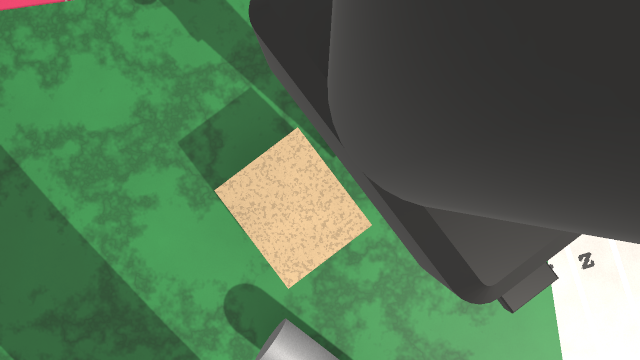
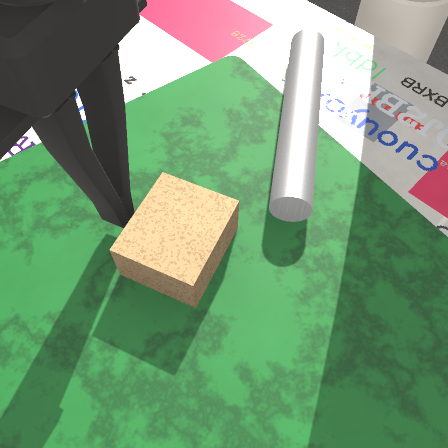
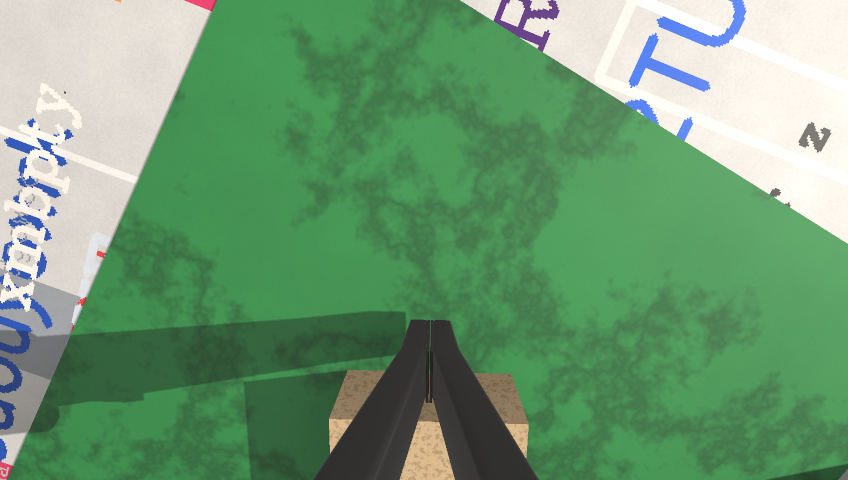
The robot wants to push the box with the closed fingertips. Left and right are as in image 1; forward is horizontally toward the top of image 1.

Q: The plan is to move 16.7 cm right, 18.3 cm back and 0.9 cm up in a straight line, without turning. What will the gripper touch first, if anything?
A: Nothing
